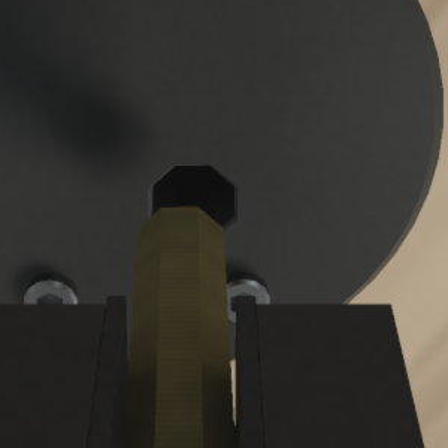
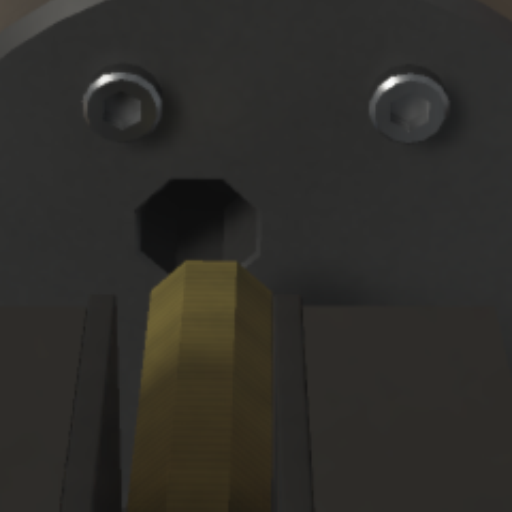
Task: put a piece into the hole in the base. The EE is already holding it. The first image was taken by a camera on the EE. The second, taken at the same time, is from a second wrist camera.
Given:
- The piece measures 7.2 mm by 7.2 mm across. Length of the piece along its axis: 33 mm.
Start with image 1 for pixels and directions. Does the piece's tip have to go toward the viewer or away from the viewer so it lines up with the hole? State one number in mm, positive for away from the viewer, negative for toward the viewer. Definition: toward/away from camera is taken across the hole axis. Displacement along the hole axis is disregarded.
1
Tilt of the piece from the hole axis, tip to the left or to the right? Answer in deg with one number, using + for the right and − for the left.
-1
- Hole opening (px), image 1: (192, 203)
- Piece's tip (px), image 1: (180, 244)
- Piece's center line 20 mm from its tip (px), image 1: (179, 420)
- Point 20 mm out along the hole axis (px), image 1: (191, 354)
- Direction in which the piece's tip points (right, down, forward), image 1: [-0.02, -0.33, 0.94]
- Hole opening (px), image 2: (198, 232)
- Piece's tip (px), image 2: (211, 312)
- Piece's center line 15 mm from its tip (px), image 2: (201, 495)
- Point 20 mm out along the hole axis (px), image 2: (186, 455)
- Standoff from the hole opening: 7 mm
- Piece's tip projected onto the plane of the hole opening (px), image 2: (214, 241)
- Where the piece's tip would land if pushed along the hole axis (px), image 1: (181, 196)
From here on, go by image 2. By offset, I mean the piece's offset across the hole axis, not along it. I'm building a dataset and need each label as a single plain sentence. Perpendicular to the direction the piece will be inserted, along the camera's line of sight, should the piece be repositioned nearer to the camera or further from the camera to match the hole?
It should be repositioned nearer to the camera.
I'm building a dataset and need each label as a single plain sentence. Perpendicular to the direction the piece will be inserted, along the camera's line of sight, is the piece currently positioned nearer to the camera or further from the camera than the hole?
It is positioned further from the camera.
